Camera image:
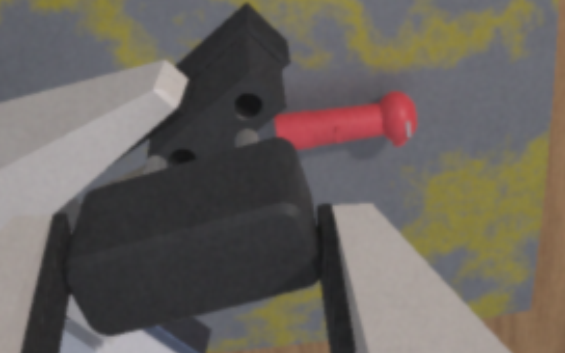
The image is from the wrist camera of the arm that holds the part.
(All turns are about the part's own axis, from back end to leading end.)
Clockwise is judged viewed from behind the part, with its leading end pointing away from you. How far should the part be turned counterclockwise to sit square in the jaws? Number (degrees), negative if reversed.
-16

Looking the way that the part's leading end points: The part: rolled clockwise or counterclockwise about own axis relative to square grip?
Counterclockwise

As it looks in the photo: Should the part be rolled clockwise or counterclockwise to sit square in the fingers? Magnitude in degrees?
16° clockwise

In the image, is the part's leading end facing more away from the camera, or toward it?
Away
